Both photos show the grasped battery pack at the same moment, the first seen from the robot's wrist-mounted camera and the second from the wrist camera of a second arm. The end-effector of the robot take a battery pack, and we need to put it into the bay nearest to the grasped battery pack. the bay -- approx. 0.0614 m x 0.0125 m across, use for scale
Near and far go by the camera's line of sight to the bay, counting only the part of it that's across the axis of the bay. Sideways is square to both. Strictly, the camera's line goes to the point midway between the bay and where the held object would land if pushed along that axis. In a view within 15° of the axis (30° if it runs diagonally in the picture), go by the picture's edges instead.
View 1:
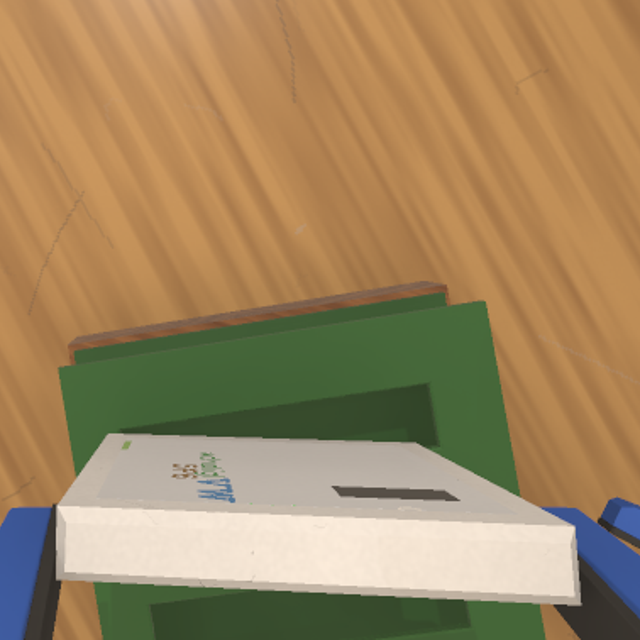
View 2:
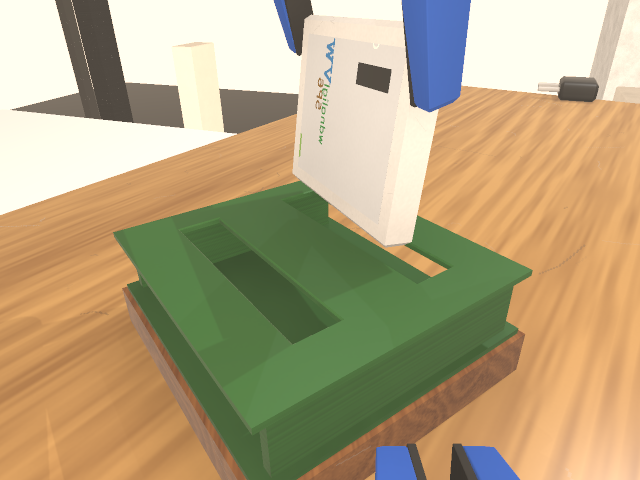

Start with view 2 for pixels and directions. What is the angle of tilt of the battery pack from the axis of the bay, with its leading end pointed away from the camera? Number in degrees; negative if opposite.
-5
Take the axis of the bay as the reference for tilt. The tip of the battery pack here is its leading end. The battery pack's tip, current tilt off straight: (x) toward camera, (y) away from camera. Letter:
x
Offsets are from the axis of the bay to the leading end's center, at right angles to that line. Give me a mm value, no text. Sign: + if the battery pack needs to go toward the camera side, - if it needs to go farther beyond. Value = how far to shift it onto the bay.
2.9
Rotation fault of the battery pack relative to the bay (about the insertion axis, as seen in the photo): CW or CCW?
CW
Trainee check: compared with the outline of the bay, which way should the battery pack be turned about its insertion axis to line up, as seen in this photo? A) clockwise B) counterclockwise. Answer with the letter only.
B
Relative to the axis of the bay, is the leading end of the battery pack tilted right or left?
left
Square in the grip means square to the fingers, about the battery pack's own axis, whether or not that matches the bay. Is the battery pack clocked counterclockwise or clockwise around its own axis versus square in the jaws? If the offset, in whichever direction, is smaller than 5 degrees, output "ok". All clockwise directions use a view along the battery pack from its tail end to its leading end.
ok
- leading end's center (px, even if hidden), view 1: (258, 458)
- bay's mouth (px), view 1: (277, 439)
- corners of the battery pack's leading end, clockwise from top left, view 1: (116, 439), (405, 448), (406, 478), (115, 468)
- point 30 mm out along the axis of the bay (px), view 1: (310, 505)
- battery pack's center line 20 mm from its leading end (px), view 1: (273, 486)
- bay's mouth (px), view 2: (355, 228)
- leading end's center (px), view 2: (342, 206)
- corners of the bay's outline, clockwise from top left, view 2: (281, 199), (312, 190), (452, 265), (417, 282)
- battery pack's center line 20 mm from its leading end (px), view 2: (350, 138)
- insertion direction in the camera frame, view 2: [0.02, 0.87, 0.49]
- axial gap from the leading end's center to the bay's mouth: 5.5 mm
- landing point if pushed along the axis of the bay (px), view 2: (342, 223)
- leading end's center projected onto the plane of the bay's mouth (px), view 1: (254, 448)
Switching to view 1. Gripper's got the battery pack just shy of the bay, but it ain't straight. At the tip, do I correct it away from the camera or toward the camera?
Toward
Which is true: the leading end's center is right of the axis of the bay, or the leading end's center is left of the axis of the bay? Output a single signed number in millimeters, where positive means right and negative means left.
-4.9
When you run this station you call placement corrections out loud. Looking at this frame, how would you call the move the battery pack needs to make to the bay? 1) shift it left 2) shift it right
2
